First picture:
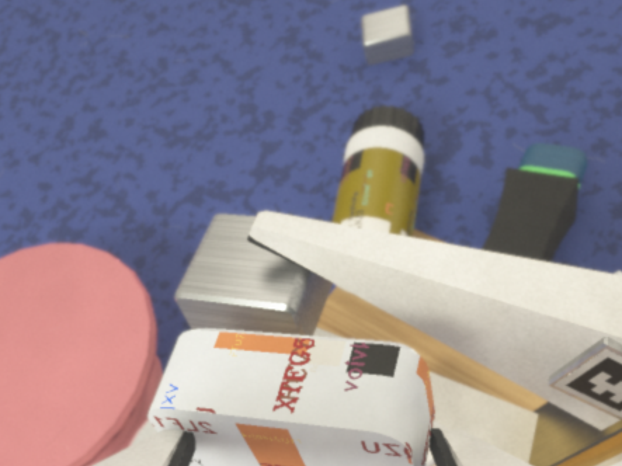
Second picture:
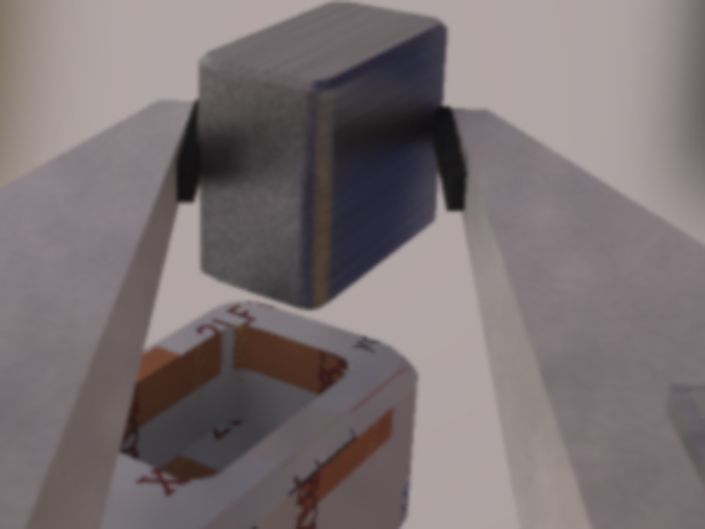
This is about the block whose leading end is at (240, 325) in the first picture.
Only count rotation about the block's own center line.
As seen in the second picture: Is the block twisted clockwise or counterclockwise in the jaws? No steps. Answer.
clockwise

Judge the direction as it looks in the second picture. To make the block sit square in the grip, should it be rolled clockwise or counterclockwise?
counterclockwise

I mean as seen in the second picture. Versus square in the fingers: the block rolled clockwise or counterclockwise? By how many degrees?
31.0° clockwise

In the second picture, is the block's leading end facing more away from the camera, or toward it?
away

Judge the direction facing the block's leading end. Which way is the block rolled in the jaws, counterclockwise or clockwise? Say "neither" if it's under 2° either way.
counterclockwise
